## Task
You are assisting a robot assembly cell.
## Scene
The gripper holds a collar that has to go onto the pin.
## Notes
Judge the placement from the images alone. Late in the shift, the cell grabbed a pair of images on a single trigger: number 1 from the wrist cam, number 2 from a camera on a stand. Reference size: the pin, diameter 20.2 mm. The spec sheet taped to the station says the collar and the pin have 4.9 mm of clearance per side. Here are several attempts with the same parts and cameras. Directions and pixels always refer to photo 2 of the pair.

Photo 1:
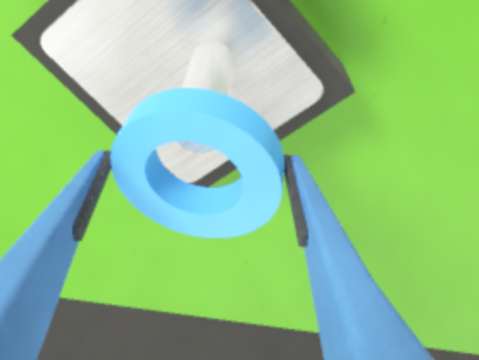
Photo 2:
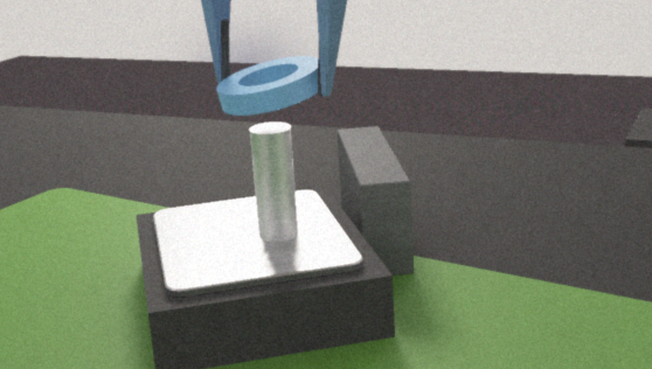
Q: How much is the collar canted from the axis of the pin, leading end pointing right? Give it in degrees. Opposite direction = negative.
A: 10

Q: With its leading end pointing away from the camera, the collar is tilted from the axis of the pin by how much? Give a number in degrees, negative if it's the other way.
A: 3

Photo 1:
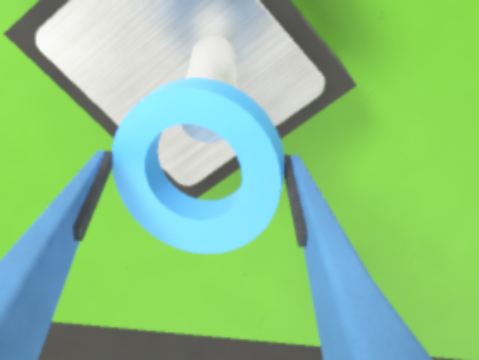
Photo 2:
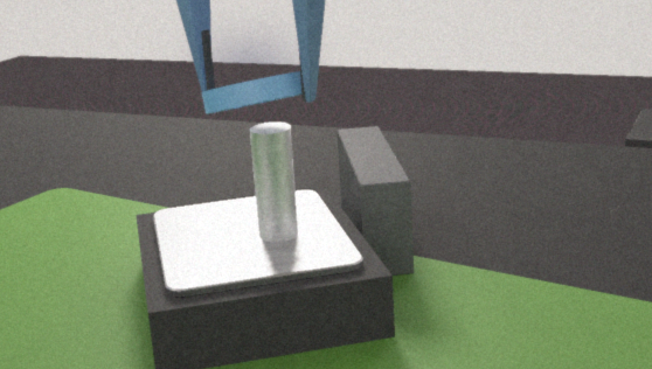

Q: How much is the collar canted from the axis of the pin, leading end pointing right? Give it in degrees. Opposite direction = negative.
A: 7

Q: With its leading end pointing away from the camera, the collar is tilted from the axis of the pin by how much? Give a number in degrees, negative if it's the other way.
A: -14
